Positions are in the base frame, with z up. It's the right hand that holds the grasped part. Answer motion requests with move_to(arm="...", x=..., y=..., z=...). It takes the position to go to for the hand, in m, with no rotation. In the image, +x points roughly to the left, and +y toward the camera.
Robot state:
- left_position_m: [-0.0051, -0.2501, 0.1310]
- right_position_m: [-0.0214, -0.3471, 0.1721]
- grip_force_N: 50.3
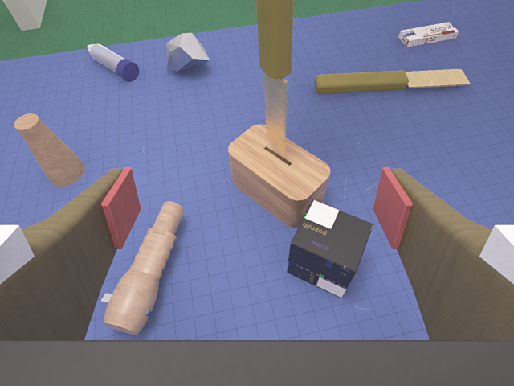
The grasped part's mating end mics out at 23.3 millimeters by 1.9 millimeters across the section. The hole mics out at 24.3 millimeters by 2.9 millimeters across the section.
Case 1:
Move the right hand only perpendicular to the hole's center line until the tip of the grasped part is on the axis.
move_to(arm="right", x=-0.0231, y=-0.3460, z=0.1721)
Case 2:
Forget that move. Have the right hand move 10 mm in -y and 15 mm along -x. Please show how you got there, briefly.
Now at [-0.0214, -0.3471, 0.1721]
Move by [-0.0150, -0.0100, 0.0000]
x: -0.0214 - 0.0150 = -0.0364
y: -0.3471 - 0.0100 = -0.3571
z: 0.1721 + 0.0000 = 0.1721
Final answer: move_to(arm="right", x=-0.0364, y=-0.3571, z=0.1721)
